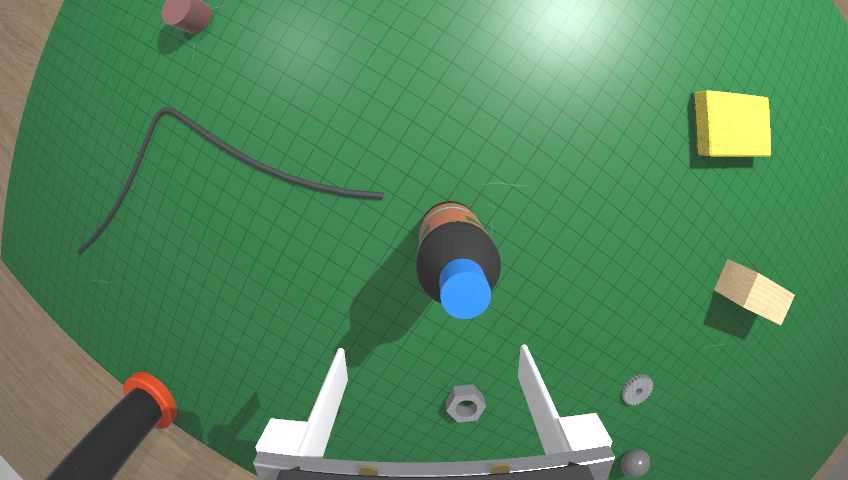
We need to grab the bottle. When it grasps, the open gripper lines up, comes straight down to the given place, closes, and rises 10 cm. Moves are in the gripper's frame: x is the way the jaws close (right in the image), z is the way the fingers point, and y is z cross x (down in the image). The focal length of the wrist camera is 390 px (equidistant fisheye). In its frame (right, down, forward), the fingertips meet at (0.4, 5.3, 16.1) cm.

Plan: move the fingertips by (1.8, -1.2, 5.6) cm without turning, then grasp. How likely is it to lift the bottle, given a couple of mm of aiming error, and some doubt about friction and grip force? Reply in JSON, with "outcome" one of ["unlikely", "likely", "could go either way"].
{"outcome": "could go either way"}

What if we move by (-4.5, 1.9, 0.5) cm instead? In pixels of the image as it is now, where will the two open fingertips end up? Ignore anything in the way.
(265, 386) and (417, 393)

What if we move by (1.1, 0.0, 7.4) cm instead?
(387, 300) and (511, 297)

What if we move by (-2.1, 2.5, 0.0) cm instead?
(309, 406) and (469, 409)

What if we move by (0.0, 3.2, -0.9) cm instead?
(351, 431) and (516, 429)
